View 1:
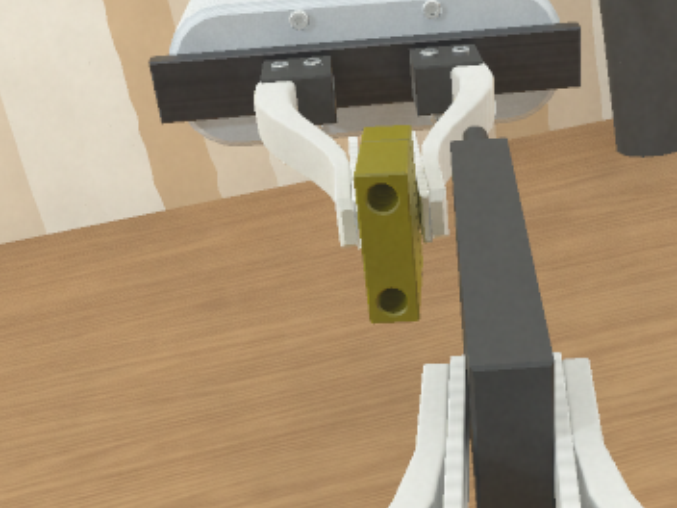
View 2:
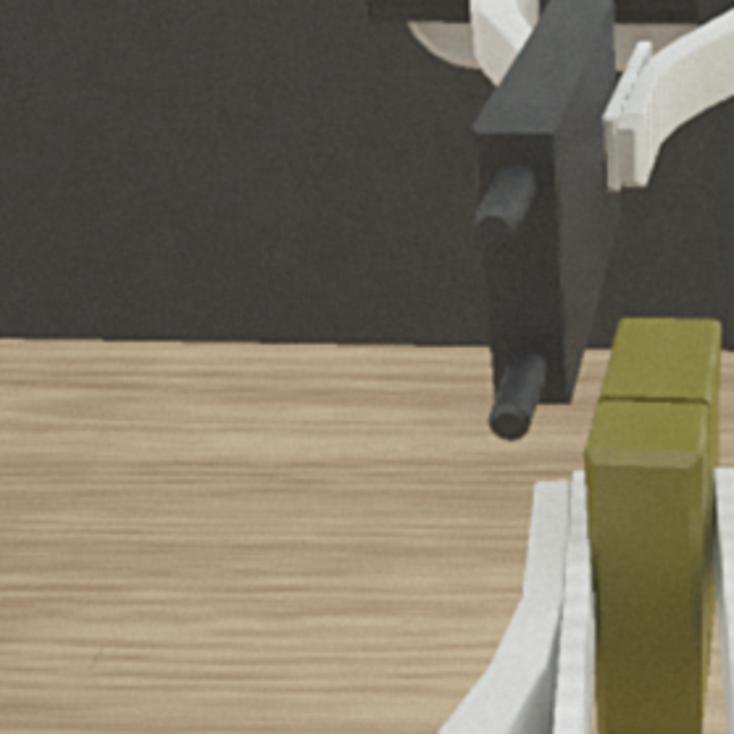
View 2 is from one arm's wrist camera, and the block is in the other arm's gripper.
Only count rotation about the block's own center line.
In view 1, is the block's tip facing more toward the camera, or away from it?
away
